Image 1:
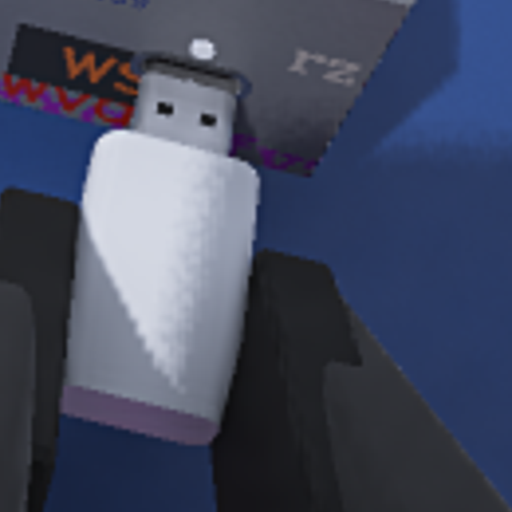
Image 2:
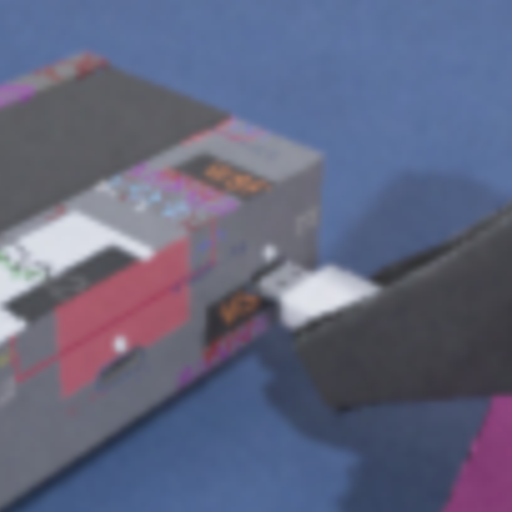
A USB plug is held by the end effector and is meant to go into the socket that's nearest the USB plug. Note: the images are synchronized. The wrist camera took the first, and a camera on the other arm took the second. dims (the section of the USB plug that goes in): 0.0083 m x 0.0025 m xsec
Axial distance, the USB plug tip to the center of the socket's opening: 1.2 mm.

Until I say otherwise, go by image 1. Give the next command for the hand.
It's lined up and straight, so push it straight in.
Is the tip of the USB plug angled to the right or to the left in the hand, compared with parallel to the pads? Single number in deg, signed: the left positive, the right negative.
-1
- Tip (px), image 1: (189, 87)
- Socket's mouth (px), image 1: (191, 76)
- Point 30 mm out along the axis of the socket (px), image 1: (129, 460)
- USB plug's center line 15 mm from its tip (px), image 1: (159, 259)
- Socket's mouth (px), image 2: (267, 275)
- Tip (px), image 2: (273, 277)
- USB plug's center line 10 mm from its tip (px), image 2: (321, 301)
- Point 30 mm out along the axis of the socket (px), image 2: (420, 347)
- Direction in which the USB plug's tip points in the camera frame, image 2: [-0.80, -0.35, 0.49]
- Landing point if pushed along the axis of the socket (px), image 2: (267, 275)
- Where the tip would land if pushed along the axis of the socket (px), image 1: (190, 75)
